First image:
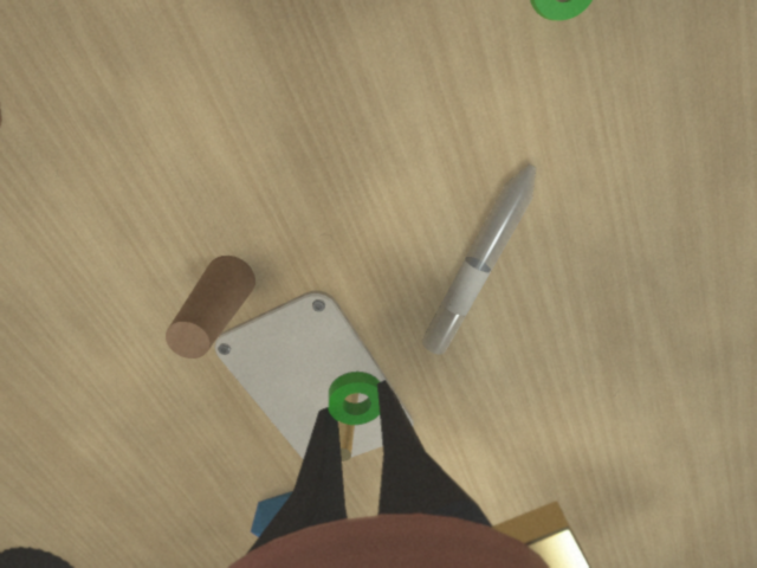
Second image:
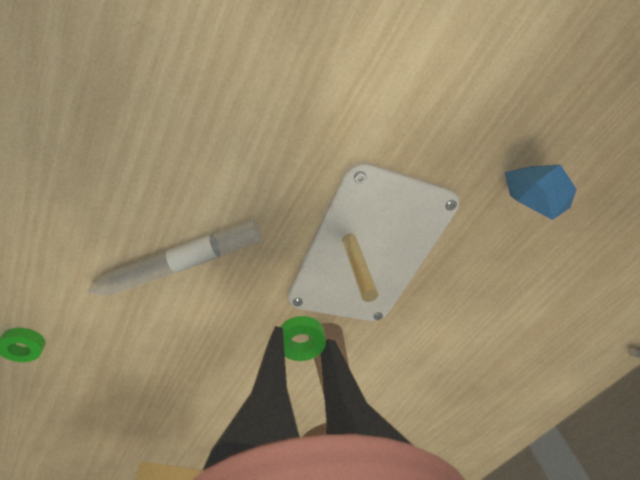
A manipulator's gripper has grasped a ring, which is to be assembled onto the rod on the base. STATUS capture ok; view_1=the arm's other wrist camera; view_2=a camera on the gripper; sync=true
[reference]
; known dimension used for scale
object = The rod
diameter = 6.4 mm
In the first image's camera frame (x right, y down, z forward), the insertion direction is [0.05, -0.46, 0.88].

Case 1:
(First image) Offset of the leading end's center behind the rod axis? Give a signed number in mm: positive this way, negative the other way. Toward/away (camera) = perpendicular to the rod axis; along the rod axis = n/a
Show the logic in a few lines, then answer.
The first image: leading end at [355, 392], rod at [342, 454]
The second image: leading end at [300, 333], rod at [370, 295]
Let g be the gap along the axis, d the offset away from the first image's camera, and s the offset to the right in the first image
s ≈ 1.6 mm
In the first image it looks -19.2 mm out along the axis: 0.74 g + 0.68 d = -19.2
In the second image it looks -29.4 mm across the axis (right is positive): 0.97 d - 0.23 s = -29.4
Solving: g = 1.6 mm, d = -29.9 mm
So: -29.9

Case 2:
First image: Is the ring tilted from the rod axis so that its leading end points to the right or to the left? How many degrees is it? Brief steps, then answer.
Leading end at [355, 392]
10 mm back along its center line: [357, 414]
If it were straight, that would be at [352, 414]
The difference has a component of 4.8 px to the right
At about 3.32 px/mm, that's 4.8 / 3.32 = 1.4 mm
Its back end leans asin(1.4 / 10) = 8° that way, so its leading end points to the left
So: 8 deg left
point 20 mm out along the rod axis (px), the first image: [335, 504]
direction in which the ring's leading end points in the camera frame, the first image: [-0.10, -0.49, 0.87]
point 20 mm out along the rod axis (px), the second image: [385, 338]
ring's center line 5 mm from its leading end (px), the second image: [301, 342]
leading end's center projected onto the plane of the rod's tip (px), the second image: [300, 330]
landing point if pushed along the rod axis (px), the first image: [356, 389]

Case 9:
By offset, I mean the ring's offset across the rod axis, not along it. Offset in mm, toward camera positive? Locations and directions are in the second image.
-9.0 mm

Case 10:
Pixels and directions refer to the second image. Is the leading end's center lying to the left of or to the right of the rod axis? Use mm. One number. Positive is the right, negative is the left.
-28.5

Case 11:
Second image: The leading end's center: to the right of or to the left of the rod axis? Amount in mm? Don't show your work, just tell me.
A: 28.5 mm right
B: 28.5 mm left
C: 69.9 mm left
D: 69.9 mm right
B
